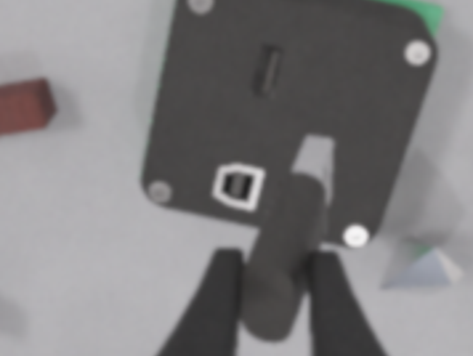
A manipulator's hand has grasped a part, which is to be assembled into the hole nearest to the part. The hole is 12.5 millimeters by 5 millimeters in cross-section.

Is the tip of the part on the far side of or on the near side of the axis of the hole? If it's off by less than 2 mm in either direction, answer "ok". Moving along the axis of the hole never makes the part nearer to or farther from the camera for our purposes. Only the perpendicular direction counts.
ok
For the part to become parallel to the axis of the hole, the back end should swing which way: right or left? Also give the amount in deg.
13° right
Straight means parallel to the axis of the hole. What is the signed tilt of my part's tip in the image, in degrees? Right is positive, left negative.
13°
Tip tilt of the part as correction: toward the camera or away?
As correction, the tip should be tilted 4° away from the camera.
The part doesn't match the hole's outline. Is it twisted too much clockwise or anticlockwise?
anticlockwise
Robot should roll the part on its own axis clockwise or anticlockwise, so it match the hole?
clockwise
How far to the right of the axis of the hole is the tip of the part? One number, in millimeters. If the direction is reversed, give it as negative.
10.2
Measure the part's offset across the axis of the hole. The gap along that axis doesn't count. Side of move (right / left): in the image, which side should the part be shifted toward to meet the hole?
Left
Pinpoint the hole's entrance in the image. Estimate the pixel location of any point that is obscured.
(266, 72)
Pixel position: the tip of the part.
(318, 167)
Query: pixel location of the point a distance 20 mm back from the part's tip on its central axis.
(291, 239)
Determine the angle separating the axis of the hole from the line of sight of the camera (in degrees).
22
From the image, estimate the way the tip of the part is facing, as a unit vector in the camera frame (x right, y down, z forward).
[0.26, -0.44, 0.86]
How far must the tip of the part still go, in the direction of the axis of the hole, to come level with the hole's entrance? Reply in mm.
41.0 mm
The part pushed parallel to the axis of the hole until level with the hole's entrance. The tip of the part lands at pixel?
(313, 76)
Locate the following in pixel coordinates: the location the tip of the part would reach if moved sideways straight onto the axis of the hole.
(258, 162)
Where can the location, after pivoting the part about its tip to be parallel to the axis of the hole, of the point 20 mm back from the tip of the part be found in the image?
(323, 233)
